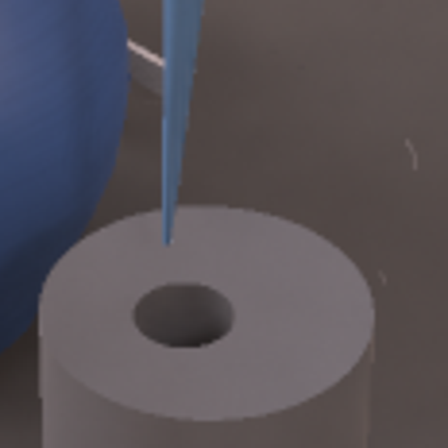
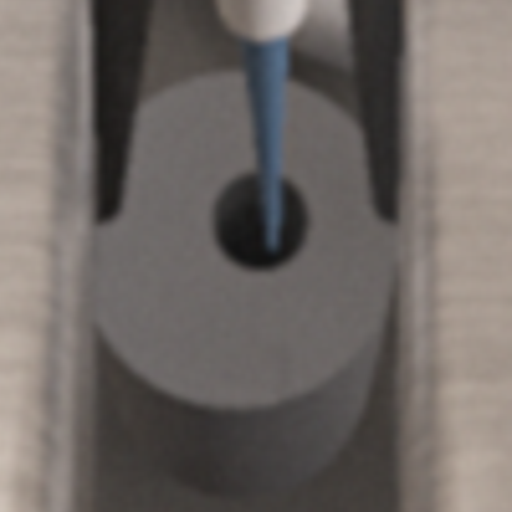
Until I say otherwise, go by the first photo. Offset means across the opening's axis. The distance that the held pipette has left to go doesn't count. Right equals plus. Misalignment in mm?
-2 mm
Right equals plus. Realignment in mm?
2 mm
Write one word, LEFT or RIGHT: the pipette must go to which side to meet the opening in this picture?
RIGHT
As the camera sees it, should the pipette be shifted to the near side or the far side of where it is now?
the near side
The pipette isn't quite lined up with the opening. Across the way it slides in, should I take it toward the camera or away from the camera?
toward
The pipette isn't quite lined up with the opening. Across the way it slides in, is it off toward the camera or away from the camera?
away
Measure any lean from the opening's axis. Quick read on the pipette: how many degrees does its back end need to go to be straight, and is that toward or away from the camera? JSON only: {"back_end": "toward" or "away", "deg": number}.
{"back_end": "away", "deg": 8}
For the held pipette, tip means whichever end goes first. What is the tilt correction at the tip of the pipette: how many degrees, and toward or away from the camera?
8° toward the camera
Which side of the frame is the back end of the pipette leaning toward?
Right
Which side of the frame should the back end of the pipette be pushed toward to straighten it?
Left
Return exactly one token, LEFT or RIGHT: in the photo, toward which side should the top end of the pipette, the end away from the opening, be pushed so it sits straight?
LEFT
